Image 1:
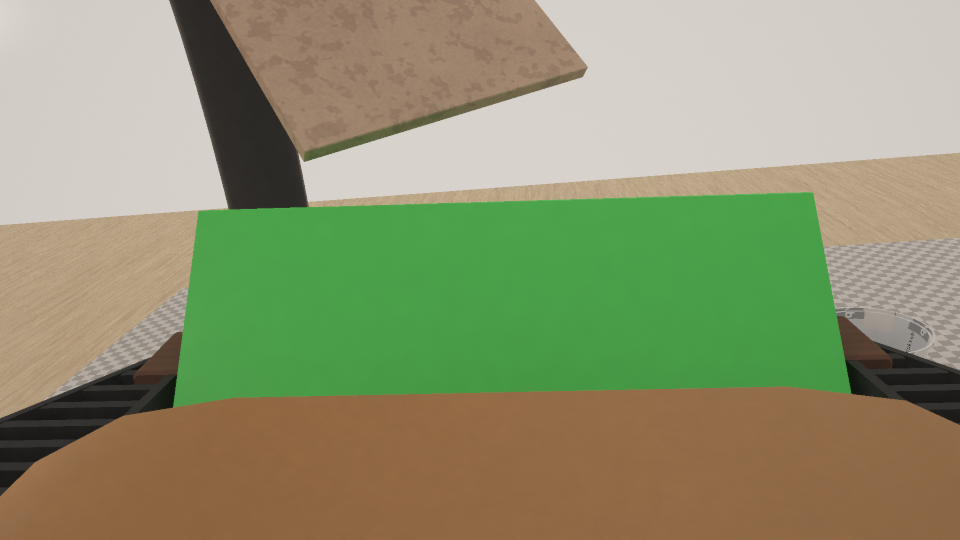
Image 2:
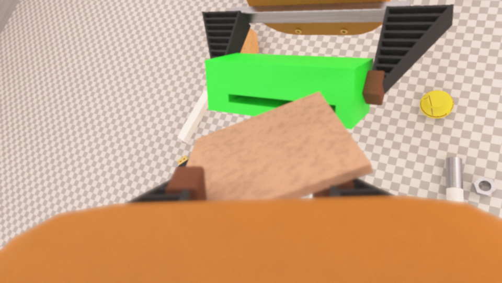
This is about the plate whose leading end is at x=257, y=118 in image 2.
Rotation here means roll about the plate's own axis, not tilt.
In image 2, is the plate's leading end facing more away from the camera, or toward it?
away

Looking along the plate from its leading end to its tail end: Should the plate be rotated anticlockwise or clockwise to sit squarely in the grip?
anticlockwise

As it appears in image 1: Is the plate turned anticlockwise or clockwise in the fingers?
clockwise

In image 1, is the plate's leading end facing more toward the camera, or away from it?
toward
